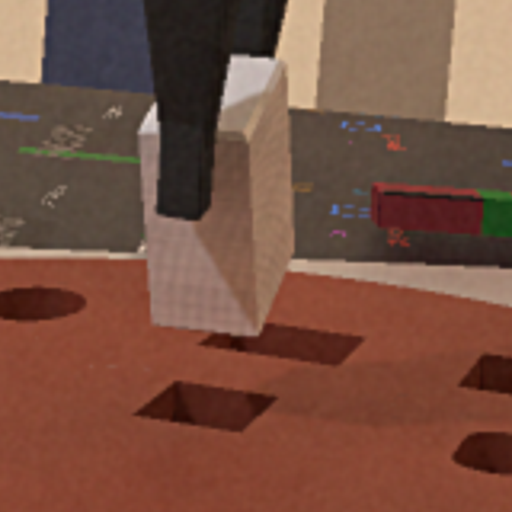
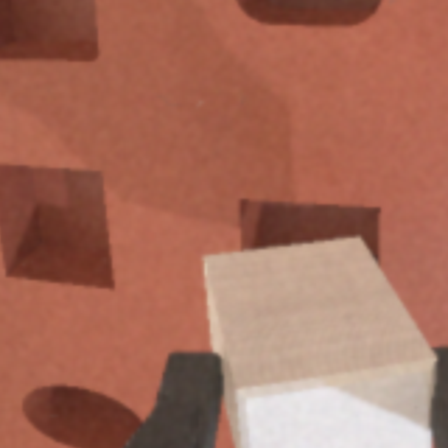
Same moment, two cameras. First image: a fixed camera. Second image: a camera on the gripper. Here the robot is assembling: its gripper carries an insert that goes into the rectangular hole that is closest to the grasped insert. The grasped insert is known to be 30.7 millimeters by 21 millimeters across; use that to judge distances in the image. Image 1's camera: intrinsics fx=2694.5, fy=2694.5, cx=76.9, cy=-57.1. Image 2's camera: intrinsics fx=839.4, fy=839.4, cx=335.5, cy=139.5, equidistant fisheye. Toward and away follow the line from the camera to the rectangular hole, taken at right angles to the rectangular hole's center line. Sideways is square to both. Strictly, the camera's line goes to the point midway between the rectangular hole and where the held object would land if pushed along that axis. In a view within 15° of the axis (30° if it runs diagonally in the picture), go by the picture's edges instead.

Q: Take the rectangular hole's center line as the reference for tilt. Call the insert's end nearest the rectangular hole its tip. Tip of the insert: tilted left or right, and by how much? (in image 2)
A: Left by 22°

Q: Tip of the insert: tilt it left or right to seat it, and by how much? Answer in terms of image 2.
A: Right by 22°

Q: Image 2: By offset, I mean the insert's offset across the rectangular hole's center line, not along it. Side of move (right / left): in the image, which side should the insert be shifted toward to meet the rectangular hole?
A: Right

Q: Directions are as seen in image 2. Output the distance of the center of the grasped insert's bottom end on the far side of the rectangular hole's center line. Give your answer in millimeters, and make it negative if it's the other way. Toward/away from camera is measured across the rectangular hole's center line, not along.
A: -0.9

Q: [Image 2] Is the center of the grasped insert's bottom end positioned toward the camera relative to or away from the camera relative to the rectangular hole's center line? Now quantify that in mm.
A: toward, 0.9 mm
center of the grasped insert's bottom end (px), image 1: (224, 291)
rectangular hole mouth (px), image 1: (207, 405)
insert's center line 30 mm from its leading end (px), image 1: (217, 160)
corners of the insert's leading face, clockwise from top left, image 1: (197, 248), (287, 257), (253, 337), (159, 327)
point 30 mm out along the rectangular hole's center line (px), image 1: (220, 255)
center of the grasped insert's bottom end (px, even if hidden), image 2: (283, 290)
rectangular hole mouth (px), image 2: (308, 248)
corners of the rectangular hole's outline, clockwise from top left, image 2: (238, 198), (380, 207), (377, 295), (242, 285)
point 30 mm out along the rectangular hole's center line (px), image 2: (281, 314)
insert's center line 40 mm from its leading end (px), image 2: (333, 412)
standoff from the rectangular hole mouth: 22.8 mm
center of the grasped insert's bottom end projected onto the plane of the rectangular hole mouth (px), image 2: (304, 242)
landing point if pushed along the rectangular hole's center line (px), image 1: (215, 405)
